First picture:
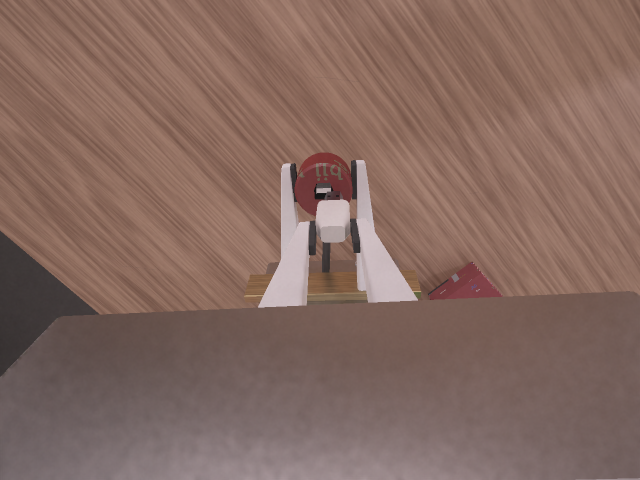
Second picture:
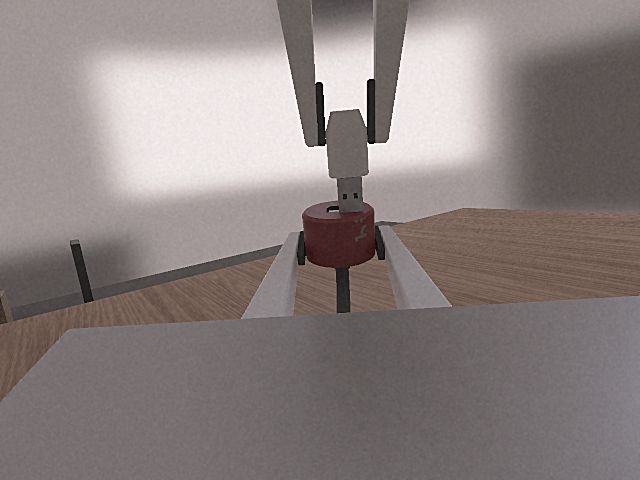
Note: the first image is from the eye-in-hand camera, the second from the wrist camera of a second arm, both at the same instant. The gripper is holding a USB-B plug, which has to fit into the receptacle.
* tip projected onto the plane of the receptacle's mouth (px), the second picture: [350, 210]
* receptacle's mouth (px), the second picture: [338, 208]
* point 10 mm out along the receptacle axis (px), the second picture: [336, 180]
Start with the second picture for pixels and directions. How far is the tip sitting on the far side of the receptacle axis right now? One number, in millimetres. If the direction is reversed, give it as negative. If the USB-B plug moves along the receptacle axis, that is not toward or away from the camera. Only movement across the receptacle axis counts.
-3.6
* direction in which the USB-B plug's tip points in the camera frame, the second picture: [0.09, 0.93, 0.35]
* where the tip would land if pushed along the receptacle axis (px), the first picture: [333, 198]
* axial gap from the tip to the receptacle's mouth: 0.2 mm
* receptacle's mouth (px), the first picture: [323, 191]
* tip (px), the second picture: [350, 209]
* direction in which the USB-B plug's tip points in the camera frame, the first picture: [0.05, -0.50, 0.87]
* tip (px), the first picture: [333, 198]
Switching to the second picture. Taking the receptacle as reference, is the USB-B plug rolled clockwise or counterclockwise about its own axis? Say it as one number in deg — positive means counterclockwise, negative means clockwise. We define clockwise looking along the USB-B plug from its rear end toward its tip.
0
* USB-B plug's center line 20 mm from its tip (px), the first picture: [333, 219]
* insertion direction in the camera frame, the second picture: [0.08, 0.93, 0.35]
